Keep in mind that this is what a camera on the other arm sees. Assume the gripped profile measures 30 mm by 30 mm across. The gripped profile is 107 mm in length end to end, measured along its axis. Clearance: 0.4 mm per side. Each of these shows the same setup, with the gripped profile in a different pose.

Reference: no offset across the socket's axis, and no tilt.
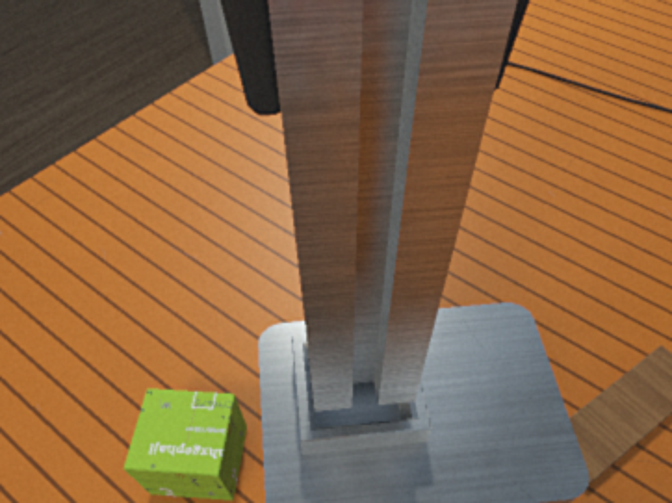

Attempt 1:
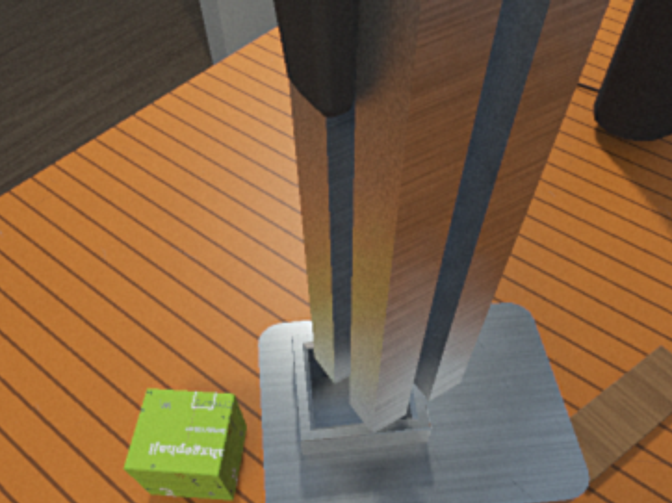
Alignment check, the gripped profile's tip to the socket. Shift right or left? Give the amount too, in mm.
8 mm left
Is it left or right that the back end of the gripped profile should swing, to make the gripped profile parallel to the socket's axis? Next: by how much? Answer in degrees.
0 degrees
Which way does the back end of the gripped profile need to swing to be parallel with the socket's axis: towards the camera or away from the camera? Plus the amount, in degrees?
0 degrees
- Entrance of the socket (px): [358, 379]
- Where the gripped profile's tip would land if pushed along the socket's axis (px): [382, 399]

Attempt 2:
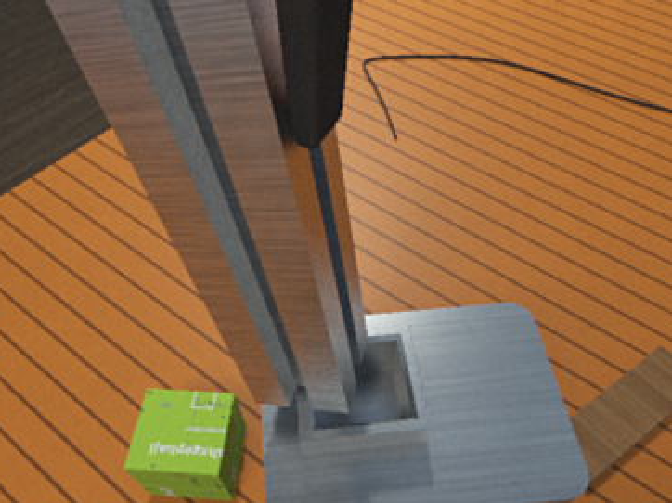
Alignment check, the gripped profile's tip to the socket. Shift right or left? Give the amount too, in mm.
14 mm right
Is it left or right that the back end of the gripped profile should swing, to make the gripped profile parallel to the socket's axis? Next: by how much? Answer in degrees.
8 degrees right
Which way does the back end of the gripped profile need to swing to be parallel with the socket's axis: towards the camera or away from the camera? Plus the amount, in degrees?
5 degrees towards
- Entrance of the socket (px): [358, 379]
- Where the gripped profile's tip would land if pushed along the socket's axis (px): [314, 375]

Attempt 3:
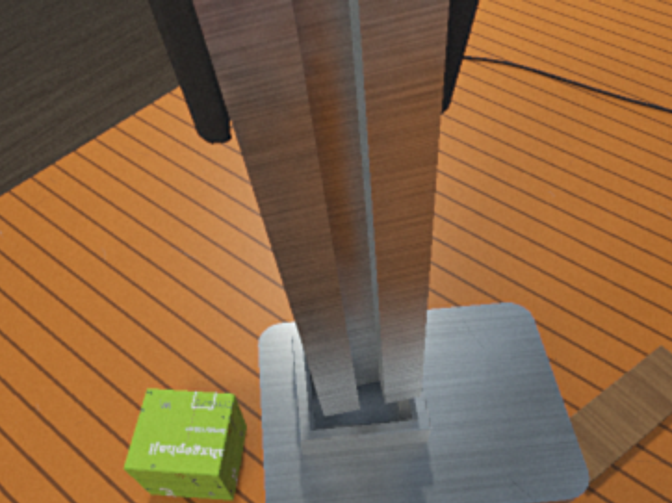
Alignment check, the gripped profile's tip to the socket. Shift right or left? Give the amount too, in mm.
2 mm left
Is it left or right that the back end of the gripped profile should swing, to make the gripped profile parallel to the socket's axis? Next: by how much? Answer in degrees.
6 degrees right
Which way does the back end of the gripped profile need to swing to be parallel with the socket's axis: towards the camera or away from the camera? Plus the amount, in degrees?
2 degrees away
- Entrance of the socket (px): [358, 379]
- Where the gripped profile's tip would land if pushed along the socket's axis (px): [362, 375]
